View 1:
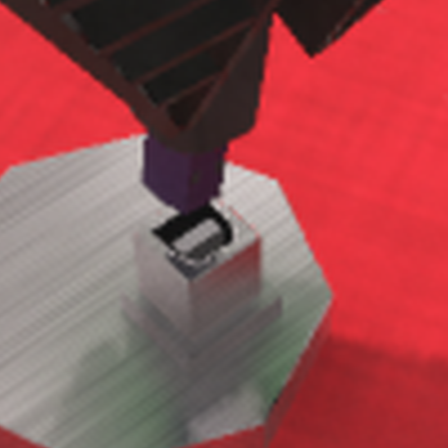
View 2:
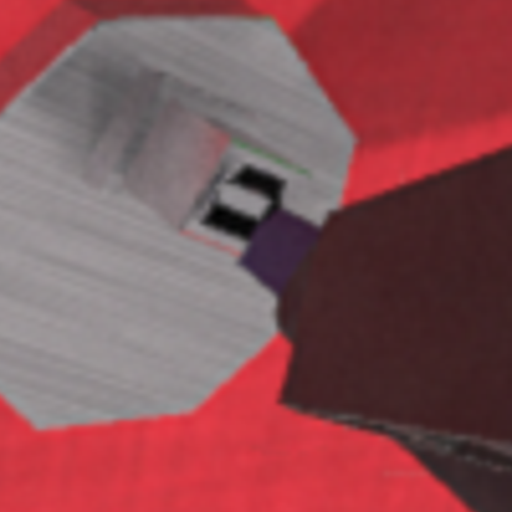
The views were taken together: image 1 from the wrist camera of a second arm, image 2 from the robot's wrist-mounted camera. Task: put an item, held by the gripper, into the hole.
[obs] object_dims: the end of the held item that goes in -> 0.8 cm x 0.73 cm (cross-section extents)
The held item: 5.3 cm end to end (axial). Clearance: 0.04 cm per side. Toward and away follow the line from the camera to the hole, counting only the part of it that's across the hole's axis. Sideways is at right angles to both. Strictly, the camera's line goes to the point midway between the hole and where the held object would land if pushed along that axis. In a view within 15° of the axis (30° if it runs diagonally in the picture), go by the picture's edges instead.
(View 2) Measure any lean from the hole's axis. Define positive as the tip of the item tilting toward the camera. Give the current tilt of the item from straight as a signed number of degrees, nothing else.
-8.7
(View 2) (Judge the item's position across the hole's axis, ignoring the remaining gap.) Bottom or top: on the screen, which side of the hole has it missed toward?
bottom
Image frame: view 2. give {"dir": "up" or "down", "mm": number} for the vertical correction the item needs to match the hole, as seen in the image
{"dir": "up", "mm": 1}
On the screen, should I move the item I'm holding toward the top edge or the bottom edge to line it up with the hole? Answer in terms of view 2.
top
